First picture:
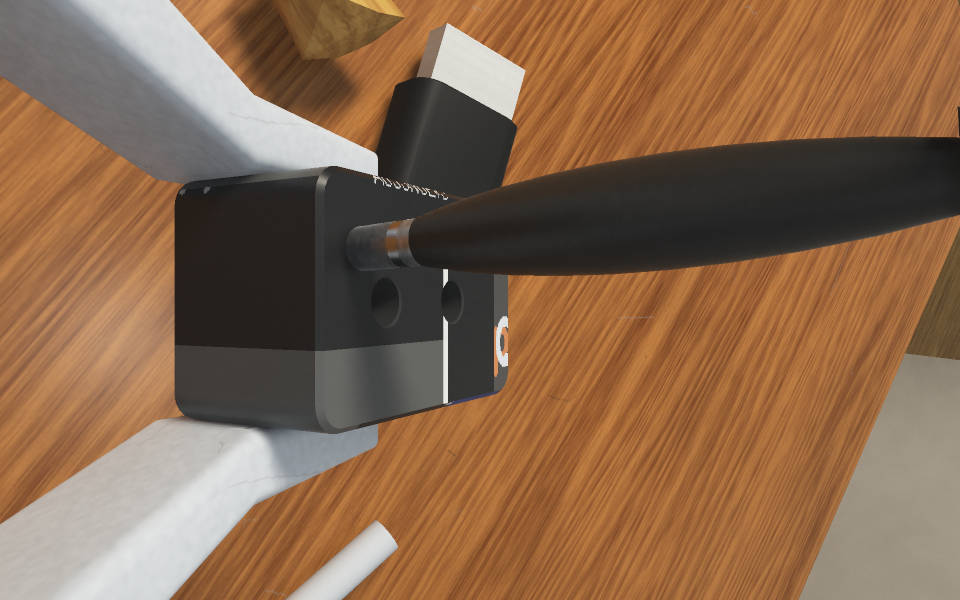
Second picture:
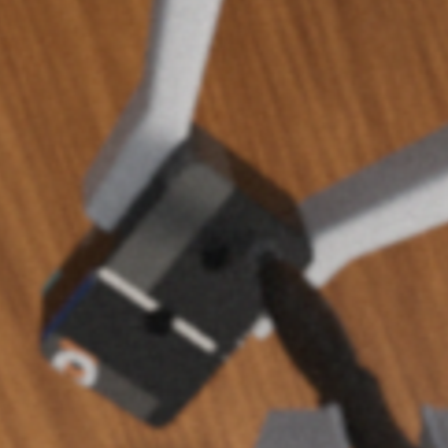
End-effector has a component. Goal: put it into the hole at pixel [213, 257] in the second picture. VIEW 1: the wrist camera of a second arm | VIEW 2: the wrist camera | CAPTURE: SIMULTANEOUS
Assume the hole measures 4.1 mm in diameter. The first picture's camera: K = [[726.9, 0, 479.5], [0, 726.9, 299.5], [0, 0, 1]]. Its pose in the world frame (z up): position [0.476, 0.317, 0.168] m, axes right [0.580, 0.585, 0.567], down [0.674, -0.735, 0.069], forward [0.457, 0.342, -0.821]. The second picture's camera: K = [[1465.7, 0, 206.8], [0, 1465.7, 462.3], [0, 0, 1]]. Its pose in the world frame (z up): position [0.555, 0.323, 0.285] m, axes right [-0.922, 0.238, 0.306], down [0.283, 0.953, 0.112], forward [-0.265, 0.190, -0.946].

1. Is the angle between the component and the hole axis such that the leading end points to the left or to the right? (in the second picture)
Left
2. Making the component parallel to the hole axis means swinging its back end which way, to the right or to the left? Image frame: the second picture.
Left
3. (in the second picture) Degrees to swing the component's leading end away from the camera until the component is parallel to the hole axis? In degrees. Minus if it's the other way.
-1
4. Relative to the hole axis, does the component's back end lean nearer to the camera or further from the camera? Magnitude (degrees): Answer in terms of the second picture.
Nearer, 1°
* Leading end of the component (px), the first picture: (360, 249)
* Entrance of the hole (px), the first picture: (387, 301)
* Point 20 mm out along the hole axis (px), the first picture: (614, 302)
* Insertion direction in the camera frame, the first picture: [-0.88, 0.00, 0.47]
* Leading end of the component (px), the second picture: (261, 252)
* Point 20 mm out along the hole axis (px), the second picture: (229, 329)
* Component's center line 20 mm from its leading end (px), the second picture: (300, 316)
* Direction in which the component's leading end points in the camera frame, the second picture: [-0.18, -0.48, 0.86]
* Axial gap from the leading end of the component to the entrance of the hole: 0.3 mm
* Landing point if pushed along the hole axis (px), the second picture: (261, 251)
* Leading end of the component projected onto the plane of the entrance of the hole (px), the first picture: (357, 249)
